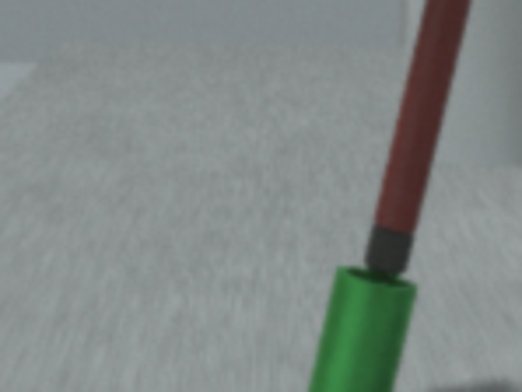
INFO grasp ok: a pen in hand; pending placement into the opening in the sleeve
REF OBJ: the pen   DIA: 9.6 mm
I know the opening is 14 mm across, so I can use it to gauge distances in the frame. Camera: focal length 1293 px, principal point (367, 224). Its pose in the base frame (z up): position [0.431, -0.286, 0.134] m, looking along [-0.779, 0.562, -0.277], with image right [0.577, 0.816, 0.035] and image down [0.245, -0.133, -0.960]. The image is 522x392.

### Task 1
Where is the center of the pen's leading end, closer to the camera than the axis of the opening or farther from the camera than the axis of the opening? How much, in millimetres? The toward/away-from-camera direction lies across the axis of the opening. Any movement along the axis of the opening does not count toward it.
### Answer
Can't tell exactly from this view: probably between 6.0 mm closer and 12.0 mm farther. A closer look or another angle would help.

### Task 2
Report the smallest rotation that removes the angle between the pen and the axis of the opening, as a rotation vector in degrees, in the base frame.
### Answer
[0, 0, 0]

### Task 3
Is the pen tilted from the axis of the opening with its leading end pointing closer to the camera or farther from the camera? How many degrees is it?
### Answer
0 deg

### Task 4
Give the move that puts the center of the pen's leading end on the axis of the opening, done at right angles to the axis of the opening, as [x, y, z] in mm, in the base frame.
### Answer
[0.3, -1.5, 0.4]

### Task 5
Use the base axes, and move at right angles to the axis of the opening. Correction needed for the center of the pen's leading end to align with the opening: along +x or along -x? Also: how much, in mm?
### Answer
0.3 mm +x

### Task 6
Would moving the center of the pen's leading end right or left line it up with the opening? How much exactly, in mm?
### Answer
1.0 mm left
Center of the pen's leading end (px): (384, 270)
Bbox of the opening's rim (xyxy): [345, 268, 409, 287]
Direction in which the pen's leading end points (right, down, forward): [-0.23, 0.96, 0.14]
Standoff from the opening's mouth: 1.6 mm
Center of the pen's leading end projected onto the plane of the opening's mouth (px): (382, 277)
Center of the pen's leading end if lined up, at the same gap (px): (379, 270)
